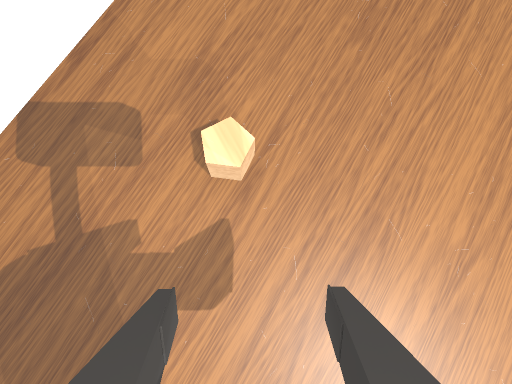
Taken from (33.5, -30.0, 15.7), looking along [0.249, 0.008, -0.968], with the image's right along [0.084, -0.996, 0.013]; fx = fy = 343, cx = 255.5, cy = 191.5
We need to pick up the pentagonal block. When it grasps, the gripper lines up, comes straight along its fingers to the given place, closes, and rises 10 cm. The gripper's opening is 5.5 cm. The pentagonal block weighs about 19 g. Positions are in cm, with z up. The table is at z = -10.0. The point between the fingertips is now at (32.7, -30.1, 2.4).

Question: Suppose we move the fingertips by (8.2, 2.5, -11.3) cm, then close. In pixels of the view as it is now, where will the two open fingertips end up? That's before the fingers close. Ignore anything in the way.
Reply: (190, 176) and (264, 175)

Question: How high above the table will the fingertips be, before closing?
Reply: 1.0 cm

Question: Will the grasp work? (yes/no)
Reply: yes
